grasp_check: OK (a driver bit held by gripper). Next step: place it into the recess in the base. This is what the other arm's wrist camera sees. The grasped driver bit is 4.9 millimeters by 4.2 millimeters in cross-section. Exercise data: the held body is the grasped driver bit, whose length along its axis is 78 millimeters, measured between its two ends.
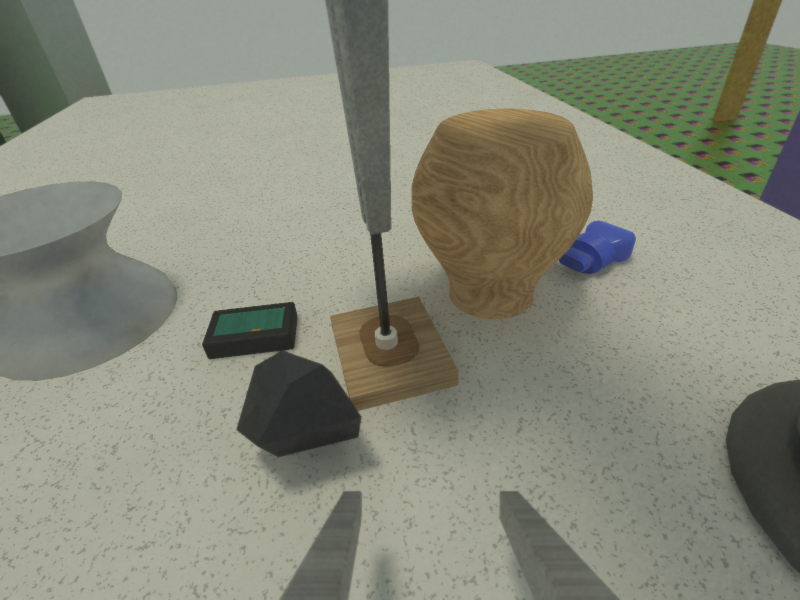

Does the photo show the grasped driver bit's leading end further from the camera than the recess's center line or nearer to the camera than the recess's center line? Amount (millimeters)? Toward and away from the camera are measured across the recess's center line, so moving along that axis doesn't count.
0.0 mm

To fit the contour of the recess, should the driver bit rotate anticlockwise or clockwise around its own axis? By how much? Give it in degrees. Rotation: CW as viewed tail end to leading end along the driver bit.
Hard to tell from this view: probably between 20° clockwise and 17° anticlockwise. I'd look again from closer, or from another side.

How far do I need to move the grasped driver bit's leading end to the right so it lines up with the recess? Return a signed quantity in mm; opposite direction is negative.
0.0

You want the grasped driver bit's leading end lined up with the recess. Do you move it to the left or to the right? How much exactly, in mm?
0.0 mm
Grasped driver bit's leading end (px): [385, 331]
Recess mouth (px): [385, 332]
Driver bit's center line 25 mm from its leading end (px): [381, 291]
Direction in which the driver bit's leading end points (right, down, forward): [0.06, 0.80, 0.60]
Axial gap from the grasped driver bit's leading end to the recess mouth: 0.1 mm
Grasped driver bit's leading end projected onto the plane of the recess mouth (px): [385, 332]
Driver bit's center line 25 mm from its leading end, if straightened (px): [381, 291]
